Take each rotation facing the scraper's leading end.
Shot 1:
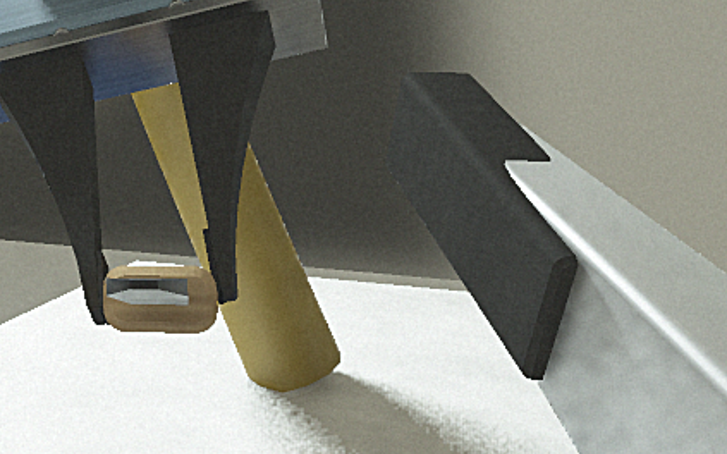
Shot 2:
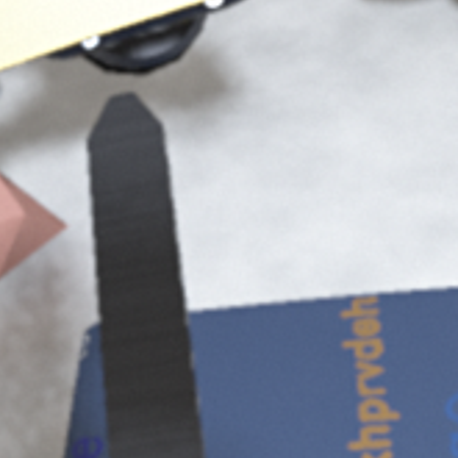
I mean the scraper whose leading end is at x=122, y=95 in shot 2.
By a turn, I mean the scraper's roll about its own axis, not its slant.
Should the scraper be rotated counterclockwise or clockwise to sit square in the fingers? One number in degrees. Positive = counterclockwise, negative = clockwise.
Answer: 10
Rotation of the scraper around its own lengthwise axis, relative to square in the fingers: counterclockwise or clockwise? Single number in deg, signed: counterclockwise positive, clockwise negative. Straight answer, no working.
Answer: -10
